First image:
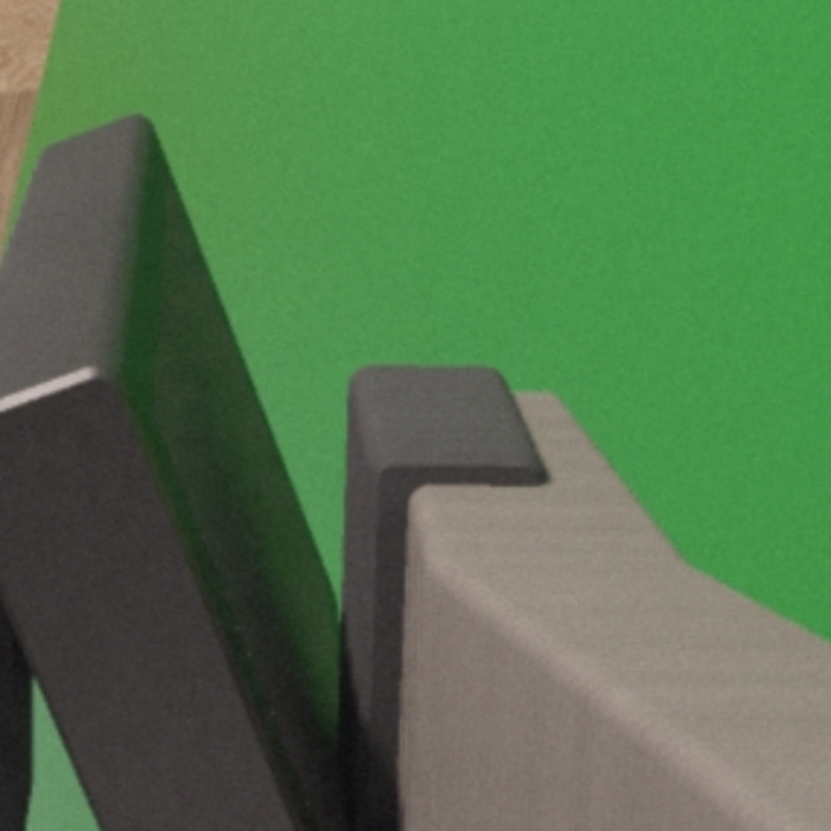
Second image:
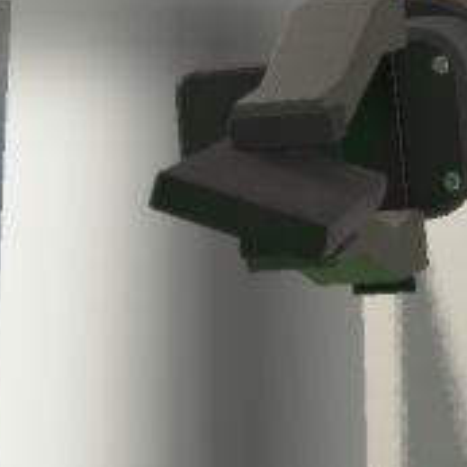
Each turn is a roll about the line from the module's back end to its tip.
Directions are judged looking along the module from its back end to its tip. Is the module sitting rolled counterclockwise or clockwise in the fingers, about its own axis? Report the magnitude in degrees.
Counterclockwise, 22°

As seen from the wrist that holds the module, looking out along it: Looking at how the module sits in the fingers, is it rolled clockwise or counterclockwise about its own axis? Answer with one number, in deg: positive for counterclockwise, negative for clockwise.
22

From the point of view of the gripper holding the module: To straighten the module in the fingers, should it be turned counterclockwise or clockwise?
Clockwise
